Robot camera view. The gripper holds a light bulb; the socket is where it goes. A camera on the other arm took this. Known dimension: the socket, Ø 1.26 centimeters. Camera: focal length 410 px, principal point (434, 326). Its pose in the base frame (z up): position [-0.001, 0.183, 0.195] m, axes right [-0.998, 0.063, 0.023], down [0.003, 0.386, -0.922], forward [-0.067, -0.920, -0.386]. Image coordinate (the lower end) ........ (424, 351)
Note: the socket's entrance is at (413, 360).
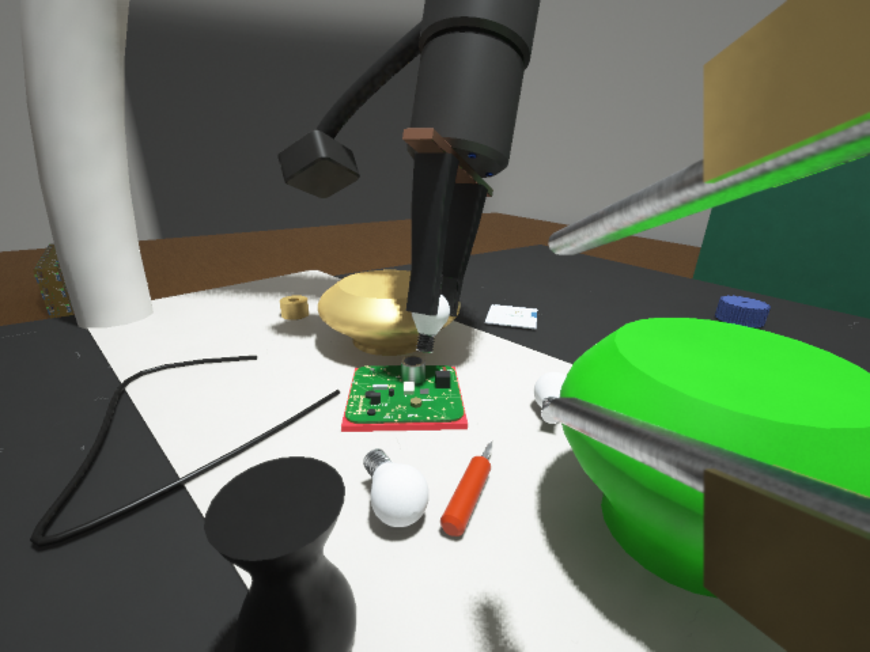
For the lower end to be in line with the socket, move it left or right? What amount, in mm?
left, 7 mm

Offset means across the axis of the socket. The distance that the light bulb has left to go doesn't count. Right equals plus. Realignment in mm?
-7 mm

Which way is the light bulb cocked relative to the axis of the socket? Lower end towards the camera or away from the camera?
towards

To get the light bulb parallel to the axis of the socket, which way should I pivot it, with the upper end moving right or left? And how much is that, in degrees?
left, 8 degrees

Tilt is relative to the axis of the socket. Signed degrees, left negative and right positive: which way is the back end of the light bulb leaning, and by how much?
+8°

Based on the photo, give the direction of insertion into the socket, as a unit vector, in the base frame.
[0.00, 0.00, -1.00]

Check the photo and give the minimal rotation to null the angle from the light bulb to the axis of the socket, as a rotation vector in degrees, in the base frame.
[-17, 9, 0]

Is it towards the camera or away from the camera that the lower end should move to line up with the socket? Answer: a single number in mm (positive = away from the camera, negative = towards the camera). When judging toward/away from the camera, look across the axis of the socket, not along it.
2

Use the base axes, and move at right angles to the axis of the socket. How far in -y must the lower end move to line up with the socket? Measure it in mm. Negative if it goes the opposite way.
3

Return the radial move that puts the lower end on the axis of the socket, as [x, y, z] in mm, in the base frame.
[7.2, -2.6, 0.0]
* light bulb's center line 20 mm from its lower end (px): (428, 321)
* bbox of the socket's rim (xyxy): [404, 356, 422, 365]
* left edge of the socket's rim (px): (403, 360)
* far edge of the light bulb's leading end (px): (423, 349)
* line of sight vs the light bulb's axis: 81 degrees
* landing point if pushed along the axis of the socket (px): (424, 362)
